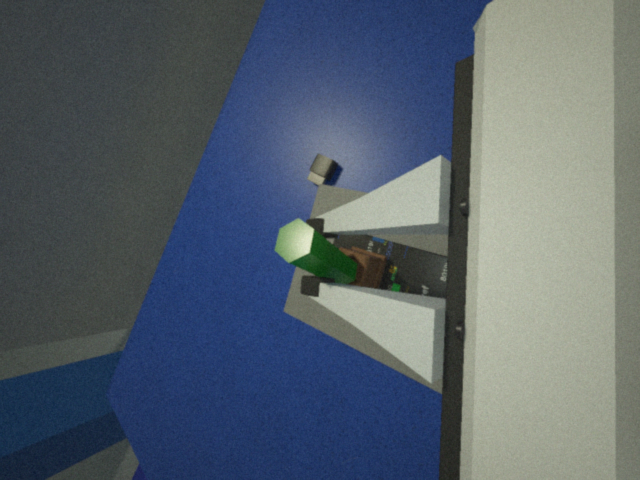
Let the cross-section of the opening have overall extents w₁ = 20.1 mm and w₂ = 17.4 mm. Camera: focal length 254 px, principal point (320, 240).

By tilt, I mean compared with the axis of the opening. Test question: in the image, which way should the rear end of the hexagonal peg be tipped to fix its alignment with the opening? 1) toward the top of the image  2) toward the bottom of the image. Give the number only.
2

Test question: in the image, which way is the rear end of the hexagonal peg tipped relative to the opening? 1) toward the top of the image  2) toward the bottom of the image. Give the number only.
1

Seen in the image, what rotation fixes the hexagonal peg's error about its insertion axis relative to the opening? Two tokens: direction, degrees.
clockwise 13

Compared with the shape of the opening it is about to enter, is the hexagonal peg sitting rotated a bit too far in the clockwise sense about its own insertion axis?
No

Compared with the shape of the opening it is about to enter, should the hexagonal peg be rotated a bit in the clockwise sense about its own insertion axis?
Yes

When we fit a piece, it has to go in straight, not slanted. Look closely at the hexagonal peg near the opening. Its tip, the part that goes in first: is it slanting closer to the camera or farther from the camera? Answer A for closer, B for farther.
B

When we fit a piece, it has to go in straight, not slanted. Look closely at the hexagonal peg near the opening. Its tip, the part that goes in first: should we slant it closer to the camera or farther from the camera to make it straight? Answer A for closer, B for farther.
A
